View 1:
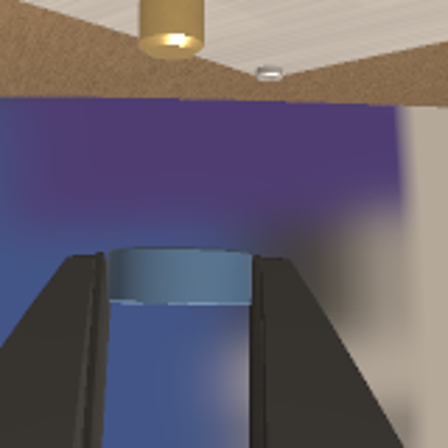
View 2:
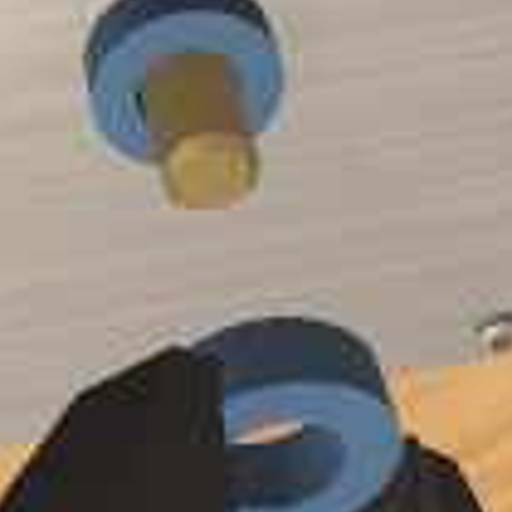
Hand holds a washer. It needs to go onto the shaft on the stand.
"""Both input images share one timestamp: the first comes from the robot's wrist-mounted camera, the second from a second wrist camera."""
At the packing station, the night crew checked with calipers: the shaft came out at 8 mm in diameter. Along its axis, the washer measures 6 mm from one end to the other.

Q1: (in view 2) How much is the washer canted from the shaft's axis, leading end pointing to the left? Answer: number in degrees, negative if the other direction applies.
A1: 0
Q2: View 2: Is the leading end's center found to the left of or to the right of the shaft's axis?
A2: Left
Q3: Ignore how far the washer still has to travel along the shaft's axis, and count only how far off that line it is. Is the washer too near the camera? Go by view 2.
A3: Yes
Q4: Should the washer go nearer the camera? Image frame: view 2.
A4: No
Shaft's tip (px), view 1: [170, 52]
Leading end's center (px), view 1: [179, 252]
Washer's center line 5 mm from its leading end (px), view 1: [178, 295]
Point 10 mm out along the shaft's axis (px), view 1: [169, 133]
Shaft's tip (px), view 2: [213, 179]
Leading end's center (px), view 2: [261, 400]
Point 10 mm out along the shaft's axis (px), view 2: [237, 267]
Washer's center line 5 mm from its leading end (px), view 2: [276, 457]
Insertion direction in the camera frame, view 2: [-0.22, -0.70, 0.68]
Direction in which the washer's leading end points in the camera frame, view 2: [-0.22, -0.70, 0.68]
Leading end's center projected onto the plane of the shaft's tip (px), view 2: [199, 172]
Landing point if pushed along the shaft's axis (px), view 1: [183, 52]
